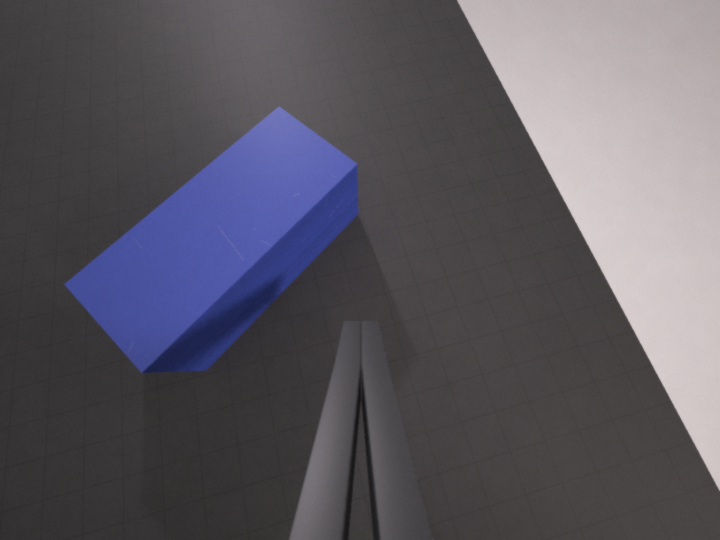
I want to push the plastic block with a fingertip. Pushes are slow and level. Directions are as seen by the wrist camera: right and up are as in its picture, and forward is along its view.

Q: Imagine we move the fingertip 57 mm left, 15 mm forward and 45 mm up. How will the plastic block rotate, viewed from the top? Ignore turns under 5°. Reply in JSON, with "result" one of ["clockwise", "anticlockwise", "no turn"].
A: {"result": "no turn"}

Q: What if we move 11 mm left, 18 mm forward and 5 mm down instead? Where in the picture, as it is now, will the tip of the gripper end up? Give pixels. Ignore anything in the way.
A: (336, 341)

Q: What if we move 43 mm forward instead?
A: (360, 320)
